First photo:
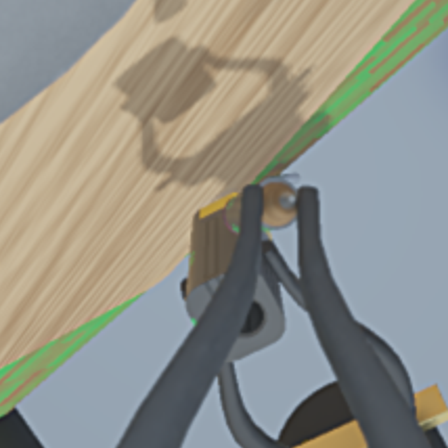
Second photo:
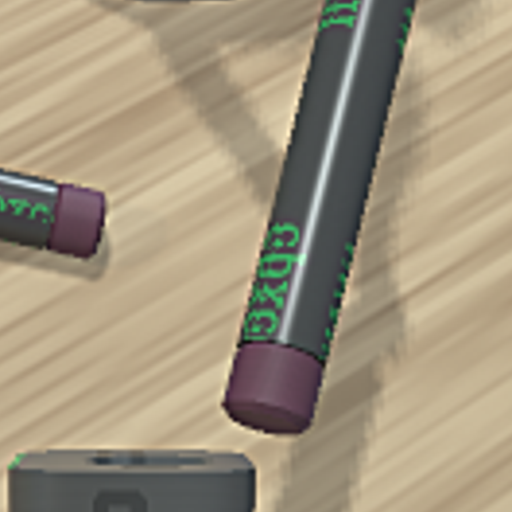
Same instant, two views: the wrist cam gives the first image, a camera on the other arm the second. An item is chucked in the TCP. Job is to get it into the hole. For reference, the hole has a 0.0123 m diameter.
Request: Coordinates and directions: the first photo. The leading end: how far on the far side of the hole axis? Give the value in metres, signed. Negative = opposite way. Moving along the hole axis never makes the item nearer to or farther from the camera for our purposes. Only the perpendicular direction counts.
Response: -0.0337

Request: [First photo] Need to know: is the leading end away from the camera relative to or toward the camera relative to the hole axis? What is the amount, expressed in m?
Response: 0.0337 m toward

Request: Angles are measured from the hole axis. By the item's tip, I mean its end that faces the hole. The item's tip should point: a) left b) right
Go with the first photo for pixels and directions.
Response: b

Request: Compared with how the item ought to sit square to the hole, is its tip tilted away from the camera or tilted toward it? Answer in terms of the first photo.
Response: Away from the camera
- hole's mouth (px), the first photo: (243, 317)
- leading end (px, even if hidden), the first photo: (241, 214)
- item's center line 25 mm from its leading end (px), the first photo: (252, 211)
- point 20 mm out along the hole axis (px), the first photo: (245, 348)
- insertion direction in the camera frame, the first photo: [-0.04, -0.29, 0.96]
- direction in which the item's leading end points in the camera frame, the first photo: [-0.13, 0.07, 0.99]
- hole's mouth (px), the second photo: (148, 460)
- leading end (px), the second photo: (264, 423)
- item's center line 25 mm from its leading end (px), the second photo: (312, 231)
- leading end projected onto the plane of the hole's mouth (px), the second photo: (264, 440)
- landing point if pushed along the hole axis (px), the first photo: (241, 212)

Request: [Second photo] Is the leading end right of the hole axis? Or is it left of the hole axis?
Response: right

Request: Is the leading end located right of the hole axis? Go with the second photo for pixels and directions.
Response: yes
